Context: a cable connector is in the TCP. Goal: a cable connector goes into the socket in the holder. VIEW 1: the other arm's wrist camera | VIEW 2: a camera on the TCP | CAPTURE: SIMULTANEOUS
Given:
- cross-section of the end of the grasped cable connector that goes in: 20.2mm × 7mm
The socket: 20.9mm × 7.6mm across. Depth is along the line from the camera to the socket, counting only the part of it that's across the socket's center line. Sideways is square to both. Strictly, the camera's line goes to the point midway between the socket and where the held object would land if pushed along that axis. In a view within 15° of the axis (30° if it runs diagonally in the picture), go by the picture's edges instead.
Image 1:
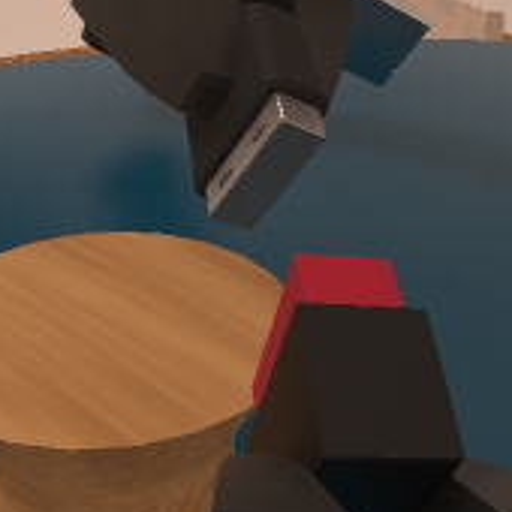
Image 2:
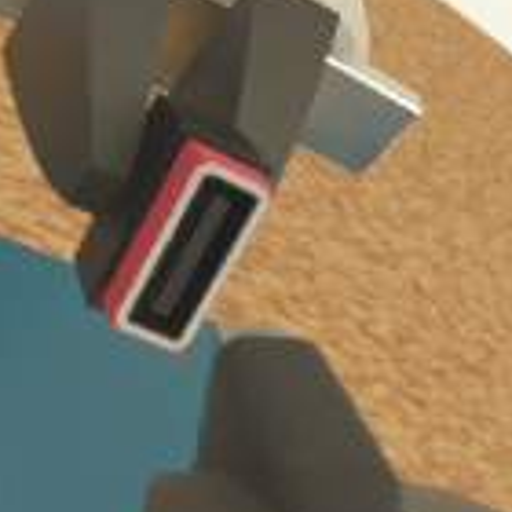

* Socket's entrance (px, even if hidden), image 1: [315, 327]
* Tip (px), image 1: [266, 179]
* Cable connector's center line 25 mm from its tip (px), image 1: [243, 73]
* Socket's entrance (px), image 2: [192, 259]
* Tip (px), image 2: [233, 420]
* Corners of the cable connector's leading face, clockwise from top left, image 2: [215, 322], [287, 326], [249, 507], [182, 505]
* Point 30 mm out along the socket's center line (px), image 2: [257, 384]
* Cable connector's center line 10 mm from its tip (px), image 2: [257, 478]
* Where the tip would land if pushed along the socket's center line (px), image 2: [176, 293]
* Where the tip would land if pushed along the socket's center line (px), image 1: [302, 352]
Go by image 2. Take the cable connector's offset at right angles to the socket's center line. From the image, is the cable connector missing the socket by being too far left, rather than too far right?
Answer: Yes
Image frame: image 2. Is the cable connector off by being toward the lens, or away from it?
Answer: Away from the lens, 3.1 mm.
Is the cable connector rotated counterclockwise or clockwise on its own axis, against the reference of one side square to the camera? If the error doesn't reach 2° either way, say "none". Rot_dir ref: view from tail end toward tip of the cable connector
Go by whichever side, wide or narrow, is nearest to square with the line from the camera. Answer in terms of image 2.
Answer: Clockwise
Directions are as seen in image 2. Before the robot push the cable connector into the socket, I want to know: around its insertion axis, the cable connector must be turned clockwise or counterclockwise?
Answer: Clockwise
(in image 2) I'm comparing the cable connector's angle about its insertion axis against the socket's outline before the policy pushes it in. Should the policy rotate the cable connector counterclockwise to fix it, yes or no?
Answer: No.
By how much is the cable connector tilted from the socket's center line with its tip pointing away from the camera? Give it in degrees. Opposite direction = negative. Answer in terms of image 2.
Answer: 1
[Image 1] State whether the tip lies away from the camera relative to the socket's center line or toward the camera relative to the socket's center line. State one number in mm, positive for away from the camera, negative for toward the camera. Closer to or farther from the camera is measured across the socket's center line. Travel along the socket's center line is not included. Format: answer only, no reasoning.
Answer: 4.2
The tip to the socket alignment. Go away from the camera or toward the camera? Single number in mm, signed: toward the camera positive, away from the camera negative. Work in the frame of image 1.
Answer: 4.2
